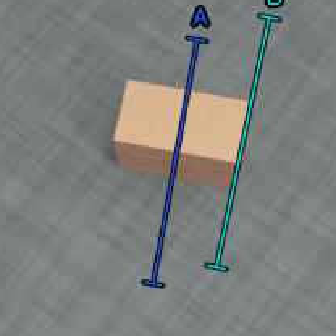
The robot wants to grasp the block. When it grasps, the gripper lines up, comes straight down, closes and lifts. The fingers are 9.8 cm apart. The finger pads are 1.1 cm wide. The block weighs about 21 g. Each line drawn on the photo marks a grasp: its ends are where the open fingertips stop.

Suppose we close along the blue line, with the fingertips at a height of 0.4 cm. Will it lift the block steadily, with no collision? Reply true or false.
true
